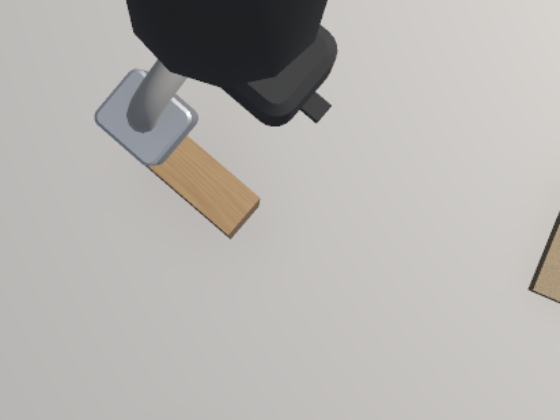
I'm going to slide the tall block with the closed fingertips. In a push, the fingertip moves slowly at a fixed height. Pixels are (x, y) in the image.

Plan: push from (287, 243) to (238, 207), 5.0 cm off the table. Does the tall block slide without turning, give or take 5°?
Yes
